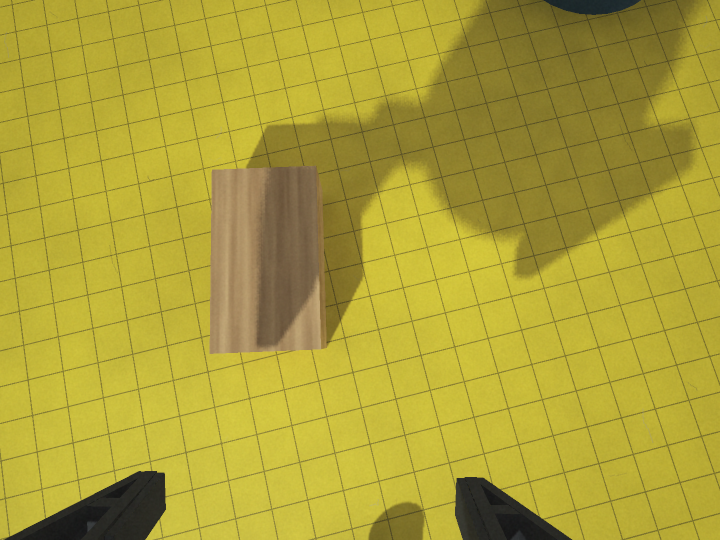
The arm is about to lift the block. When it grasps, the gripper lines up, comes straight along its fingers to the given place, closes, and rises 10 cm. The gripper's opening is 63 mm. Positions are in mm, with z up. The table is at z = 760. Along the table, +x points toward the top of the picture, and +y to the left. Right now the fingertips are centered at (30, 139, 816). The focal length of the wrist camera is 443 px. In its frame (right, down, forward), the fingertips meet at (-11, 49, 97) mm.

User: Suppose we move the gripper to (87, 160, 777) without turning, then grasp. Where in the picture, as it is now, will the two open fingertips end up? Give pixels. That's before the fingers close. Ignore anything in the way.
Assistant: (166, 263) and (360, 266)

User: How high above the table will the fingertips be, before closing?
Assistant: 17 mm

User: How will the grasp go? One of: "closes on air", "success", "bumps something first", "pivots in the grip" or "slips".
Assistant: success

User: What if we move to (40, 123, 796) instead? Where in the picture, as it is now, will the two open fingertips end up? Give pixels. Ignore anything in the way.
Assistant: (262, 427) and (499, 431)
